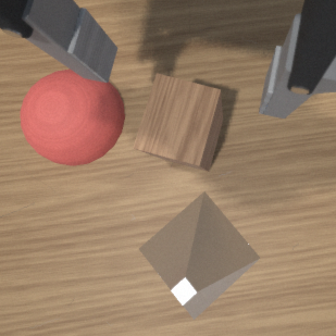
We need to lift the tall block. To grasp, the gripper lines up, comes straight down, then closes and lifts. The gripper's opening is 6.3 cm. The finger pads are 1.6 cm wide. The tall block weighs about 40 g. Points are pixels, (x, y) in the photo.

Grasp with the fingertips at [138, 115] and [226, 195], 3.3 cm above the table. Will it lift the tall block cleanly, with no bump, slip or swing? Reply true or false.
true
